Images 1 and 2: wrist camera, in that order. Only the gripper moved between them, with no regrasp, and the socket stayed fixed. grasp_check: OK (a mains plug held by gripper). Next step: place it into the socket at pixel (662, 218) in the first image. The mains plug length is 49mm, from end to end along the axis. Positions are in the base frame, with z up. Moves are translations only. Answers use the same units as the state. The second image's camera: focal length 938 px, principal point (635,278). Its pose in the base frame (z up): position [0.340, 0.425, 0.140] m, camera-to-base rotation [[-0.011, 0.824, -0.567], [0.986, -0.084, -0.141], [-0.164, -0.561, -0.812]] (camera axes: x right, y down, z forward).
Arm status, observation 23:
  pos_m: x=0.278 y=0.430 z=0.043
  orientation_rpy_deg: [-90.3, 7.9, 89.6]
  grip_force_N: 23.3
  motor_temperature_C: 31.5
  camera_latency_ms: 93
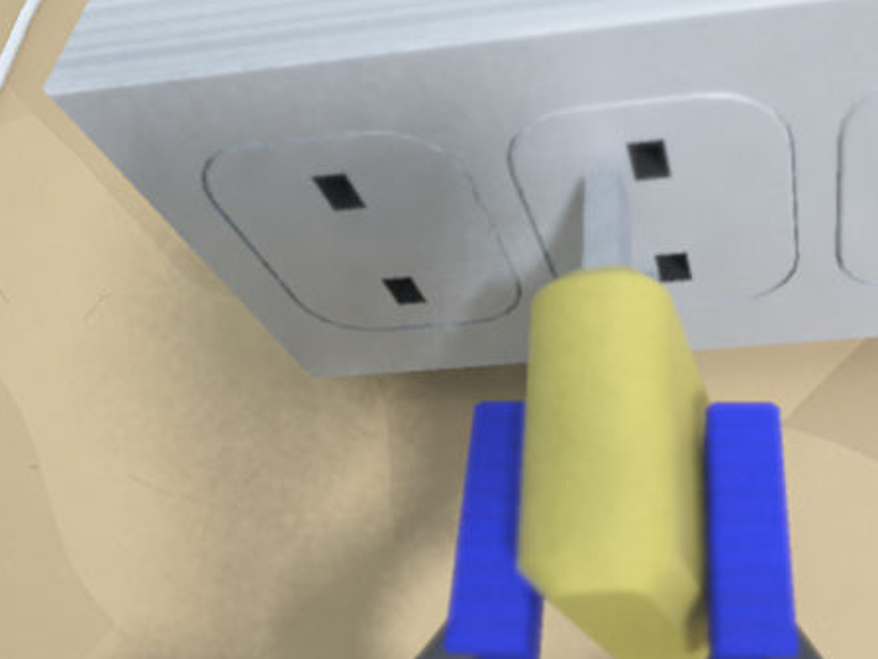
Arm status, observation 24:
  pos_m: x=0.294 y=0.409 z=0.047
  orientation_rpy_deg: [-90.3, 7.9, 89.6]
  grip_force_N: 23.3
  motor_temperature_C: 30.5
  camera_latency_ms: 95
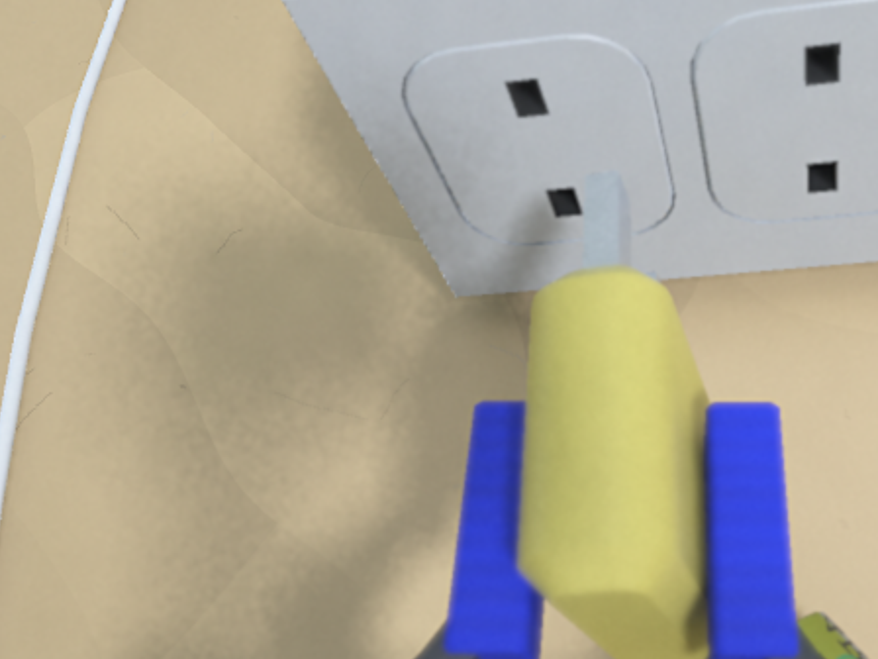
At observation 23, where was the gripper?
x=0.278 y=0.430 z=0.043

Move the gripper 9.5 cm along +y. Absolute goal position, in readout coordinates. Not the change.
x=0.294 y=0.504 z=0.047
